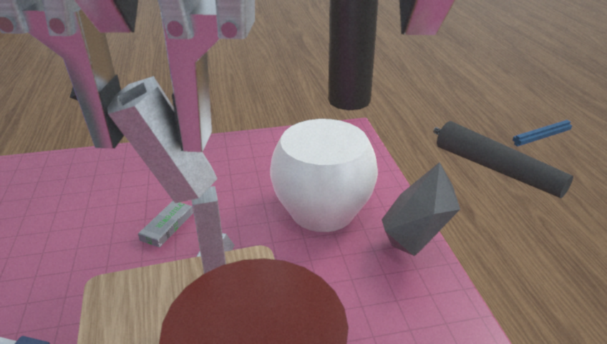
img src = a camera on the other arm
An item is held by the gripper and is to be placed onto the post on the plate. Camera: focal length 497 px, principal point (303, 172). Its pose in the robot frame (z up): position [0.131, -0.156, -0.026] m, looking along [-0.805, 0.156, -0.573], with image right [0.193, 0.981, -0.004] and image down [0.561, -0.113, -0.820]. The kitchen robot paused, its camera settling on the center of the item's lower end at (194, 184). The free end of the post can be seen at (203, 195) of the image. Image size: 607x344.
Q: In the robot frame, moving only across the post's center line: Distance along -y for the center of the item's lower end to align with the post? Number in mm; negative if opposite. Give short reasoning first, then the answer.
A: Move right ≈ 2.9 mm, along [-0.07, 1.00, 0.00]
Move farther from the camera ≈ 0.8 mm, along [-1.00, -0.07, 0.00]
y: 2.9 × 1.0 + 0.8 × -0.07 = 2.8 mm
Final answer: -2.8
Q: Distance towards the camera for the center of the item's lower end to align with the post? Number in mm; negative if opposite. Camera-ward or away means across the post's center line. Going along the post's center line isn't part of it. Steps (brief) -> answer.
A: Lower end at (194, 184), post at (203, 195)
Gap along the axis ≈ 6.1 mm
Pushed straight on, it lands at (196, 197)
Its miss has a component of 1.3 px closer to the camera
Scale that way ≈ 1.59 px/mm
Offset = 1.3 / 1.59 = 0.8 mm
Final answer: -0.8
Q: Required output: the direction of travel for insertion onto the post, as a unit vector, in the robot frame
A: [0.00, 0.00, -1.00]
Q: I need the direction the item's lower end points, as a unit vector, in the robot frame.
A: [0.00, 0.36, -0.93]
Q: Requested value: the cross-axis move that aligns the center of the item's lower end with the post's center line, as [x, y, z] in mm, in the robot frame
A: [-1.0, 2.9, 0.0]
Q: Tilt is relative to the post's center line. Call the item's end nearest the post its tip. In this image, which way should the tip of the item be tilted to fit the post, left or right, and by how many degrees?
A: Left, 21 degrees
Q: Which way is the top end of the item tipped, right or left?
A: It's tipped left.
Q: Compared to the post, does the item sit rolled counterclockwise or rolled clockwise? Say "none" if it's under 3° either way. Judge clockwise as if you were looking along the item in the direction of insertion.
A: counterclockwise
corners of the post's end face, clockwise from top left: (190, 189), (215, 186), (217, 200), (192, 204)
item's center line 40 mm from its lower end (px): (133, 96)
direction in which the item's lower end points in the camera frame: [0.36, 0.72, 0.59]
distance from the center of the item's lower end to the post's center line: 3.1 mm
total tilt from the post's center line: 21°
